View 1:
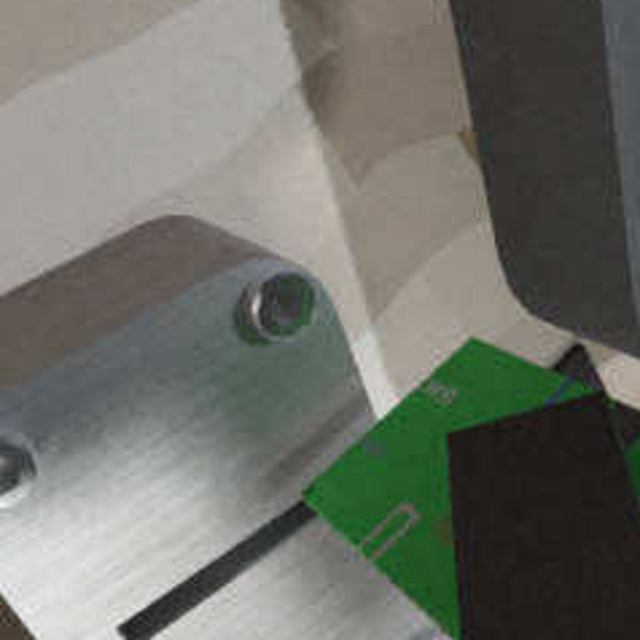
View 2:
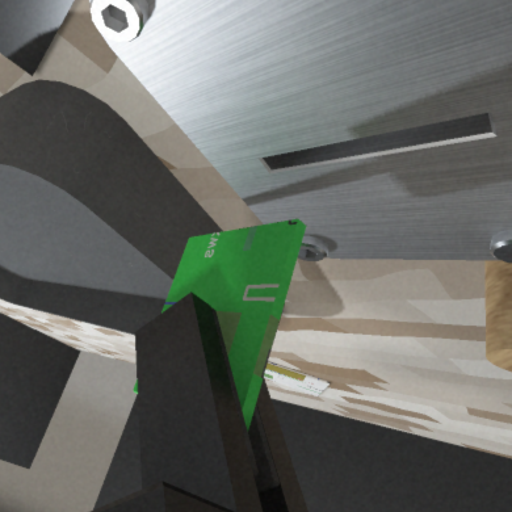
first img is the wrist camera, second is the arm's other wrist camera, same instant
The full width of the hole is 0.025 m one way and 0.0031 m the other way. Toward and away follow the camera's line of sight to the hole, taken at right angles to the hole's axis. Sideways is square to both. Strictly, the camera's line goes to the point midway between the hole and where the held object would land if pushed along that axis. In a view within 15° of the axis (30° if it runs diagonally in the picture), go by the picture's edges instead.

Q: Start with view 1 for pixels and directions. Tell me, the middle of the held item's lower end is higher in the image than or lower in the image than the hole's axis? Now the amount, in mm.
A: 21.7 mm higher
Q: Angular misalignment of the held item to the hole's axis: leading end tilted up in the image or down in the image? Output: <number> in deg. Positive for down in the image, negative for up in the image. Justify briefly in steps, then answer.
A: Leading end at [392, 418]
10 mm back along its center line: [452, 456]
If it were straight, that would be at [452, 458]
The difference has a component of 0.6 px up in the image
At about 10.81 px/mm, that's 0.6 / 10.81 = 0.1 mm
Its back end leans asin(0.1 / 10) = 1° that way, so its leading end points down in the image
So: +1
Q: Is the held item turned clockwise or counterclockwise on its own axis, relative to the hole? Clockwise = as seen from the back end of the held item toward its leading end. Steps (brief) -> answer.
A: Across its leading end, its midline runs from [303, 498] to [474, 342]
Matched to the hole, that would run from [294, 484] to [480, 358]
So it's rolled about 10° counterclockwise
So: Counterclockwise
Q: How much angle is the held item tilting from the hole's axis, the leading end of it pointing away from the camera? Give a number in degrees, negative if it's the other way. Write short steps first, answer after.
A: Leading end at [392, 418]
10 mm back along its center line: [452, 456]
If it were straight, that would be at [452, 458]
The difference has a component of 1.5 px closer to the camera
At about 7.76 px/mm, that's 1.5 / 7.76 = 0.2 mm
Its back end leans asin(0.2 / 10) = 1° that way, so its leading end points farther from the camera
So: +1
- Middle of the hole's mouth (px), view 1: [233, 563]
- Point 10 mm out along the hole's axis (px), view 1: [276, 617]
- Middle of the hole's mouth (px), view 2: [356, 149]
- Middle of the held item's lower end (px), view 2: [239, 231]
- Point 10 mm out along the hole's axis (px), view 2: [338, 214]
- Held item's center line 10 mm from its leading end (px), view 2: [222, 282]
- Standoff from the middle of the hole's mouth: 6.0 mm
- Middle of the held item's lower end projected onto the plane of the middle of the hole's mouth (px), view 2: [249, 203]
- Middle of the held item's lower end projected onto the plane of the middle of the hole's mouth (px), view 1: [361, 397]
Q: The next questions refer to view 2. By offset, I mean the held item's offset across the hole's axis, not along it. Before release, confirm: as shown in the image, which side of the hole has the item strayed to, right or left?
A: Left
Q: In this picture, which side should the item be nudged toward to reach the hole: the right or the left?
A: It should be nudged toward the right.
